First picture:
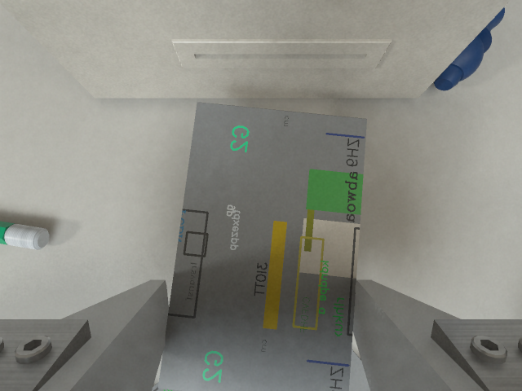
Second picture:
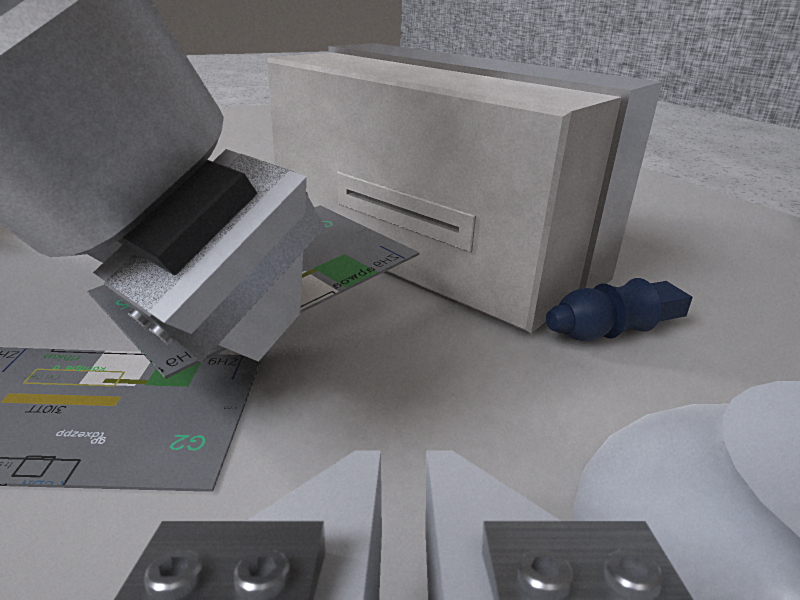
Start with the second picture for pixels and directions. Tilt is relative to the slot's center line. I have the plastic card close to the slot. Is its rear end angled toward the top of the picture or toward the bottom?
Bottom
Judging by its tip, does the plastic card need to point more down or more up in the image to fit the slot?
down
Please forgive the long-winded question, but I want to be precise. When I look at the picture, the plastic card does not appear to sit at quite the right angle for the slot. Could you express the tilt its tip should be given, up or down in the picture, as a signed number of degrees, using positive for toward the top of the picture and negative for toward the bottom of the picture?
-2°
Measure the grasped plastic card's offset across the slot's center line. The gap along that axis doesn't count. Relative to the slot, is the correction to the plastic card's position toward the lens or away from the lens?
Toward the lens
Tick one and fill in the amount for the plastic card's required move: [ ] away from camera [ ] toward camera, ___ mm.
Toward camera, 1 mm
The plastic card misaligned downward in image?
Yes
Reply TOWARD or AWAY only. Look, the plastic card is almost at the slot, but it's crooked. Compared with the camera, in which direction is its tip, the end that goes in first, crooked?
TOWARD
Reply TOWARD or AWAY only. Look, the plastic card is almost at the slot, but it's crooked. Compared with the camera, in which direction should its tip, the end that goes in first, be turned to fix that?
AWAY
